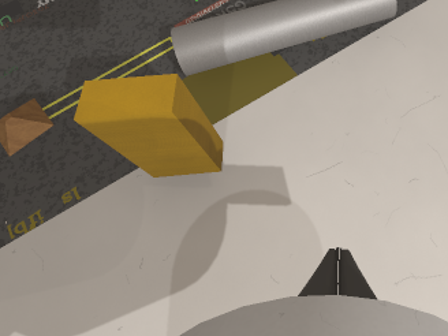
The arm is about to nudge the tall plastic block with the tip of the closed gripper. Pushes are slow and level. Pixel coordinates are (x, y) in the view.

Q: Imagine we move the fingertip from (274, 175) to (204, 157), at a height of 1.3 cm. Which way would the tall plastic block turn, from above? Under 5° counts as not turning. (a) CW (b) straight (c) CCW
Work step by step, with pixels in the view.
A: In the view, it goes mostly left.
The center of mass is at (163, 133). Projected to the push's height, it's at (183, 152).
The push's line passes through the center of mass.
Pushing left, through the center of mass, slides it with almost no turn.
Answer: b
